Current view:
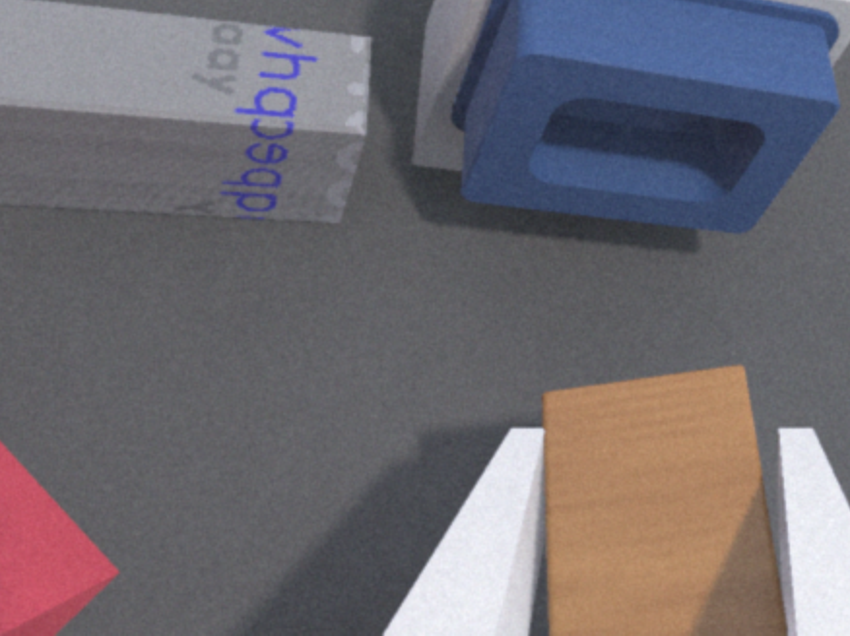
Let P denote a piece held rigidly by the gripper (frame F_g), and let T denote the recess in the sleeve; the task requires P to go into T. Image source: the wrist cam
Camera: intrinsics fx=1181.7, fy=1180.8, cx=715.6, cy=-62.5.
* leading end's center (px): [646, 404]
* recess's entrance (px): [647, 153]
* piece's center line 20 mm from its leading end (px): [666, 609]
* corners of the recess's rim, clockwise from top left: [561, 93], [776, 126], [722, 205], [520, 179]
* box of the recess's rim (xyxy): [520, 93, 776, 205]
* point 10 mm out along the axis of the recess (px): [651, 220]
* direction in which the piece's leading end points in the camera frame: [-0.14, -0.66, 0.74]
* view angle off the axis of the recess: 55.5°
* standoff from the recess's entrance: 35.4 mm
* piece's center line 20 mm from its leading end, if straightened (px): [658, 615]
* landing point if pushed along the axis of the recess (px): [631, 127]
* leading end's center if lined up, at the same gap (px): [665, 425]

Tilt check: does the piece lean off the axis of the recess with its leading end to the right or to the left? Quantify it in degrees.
left, 2.4°

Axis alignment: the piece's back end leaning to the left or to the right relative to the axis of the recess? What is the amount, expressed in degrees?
right, 2.4°

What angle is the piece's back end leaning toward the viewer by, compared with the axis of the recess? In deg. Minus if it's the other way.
3.5

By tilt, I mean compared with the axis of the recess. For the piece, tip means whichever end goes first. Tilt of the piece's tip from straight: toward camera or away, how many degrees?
Away, 3.5°

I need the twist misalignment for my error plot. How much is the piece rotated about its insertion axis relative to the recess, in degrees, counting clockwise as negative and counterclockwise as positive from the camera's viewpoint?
21.9°

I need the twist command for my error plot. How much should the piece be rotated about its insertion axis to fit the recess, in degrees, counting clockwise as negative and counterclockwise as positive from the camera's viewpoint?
-21.9°

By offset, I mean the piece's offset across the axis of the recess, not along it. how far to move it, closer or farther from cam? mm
farther, 5.8 mm

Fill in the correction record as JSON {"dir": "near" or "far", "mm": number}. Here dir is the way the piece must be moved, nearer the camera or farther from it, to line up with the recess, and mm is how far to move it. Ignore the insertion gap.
{"dir": "far", "mm": 5.8}
